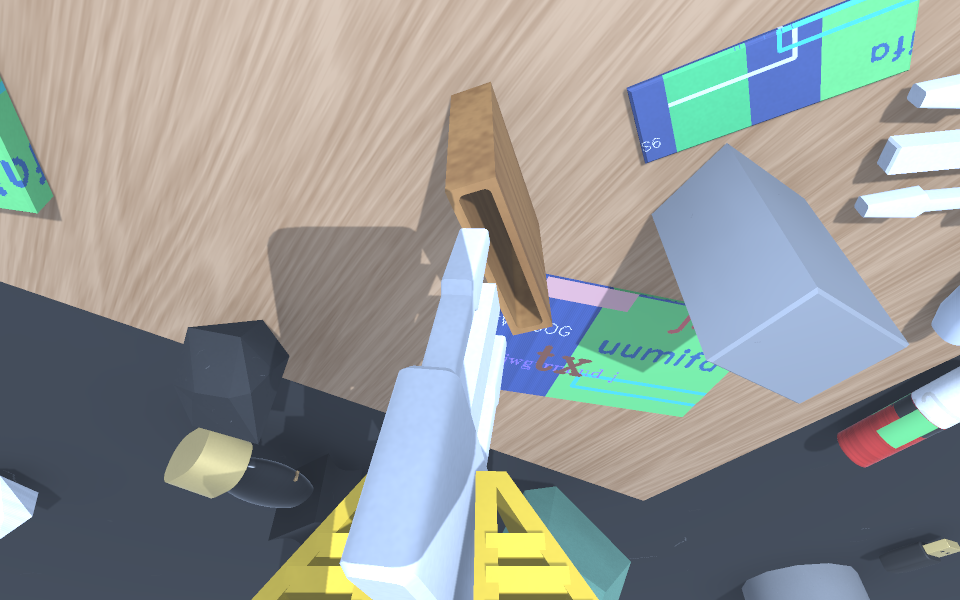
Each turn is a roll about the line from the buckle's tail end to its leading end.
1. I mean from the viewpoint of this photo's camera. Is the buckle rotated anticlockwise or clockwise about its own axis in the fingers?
Anticlockwise

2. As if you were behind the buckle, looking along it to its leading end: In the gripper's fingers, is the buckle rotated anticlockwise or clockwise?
Anticlockwise

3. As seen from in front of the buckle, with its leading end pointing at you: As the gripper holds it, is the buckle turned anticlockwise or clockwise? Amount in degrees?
Clockwise, 7°
